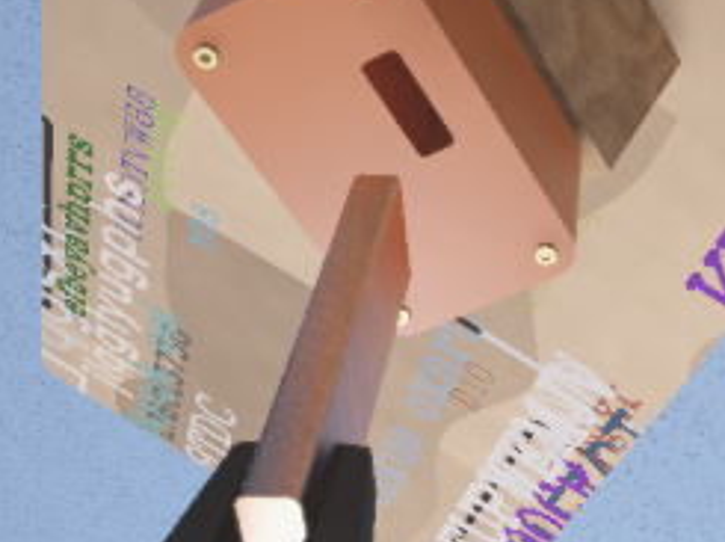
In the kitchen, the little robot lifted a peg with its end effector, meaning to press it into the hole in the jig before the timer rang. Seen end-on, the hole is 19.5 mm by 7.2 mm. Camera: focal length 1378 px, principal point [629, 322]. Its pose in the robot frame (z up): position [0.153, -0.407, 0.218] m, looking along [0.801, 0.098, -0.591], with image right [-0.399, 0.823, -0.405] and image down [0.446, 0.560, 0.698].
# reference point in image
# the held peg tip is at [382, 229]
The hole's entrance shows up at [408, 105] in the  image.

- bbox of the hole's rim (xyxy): [357, 47, 458, 159]
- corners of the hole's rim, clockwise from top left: [357, 65], [395, 47], [458, 143], [421, 159]
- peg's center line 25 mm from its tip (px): [349, 334]
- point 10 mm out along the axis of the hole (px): [400, 135]
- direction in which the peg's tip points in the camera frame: [0.04, -0.62, 0.78]
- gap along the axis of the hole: 30.0 mm
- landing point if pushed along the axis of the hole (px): [409, 129]

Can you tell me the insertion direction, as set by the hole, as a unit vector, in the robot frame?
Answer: [0.37, -0.26, -0.90]

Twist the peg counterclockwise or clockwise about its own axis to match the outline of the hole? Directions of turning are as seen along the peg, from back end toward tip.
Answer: counterclockwise

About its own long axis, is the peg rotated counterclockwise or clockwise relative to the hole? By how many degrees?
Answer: 27.0° clockwise

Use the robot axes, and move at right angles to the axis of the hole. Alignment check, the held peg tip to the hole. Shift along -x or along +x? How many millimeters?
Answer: 4.0 mm -x

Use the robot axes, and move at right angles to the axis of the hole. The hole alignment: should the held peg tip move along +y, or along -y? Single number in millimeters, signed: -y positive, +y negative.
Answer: 2.1

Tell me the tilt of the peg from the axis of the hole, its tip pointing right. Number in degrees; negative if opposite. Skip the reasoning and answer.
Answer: 1.4

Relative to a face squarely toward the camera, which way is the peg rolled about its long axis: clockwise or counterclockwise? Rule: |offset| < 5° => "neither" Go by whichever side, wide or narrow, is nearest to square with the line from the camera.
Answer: counterclockwise

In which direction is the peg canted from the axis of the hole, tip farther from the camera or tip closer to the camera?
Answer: closer

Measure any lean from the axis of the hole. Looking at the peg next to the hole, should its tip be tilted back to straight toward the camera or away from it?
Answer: Its tip should be tilted back away from the camera.

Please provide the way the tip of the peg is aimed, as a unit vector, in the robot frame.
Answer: [0.34, -0.24, -0.91]

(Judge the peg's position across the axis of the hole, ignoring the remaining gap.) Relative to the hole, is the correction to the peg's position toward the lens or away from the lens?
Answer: Toward the lens

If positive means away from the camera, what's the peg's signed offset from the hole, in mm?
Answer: +4.5 mm
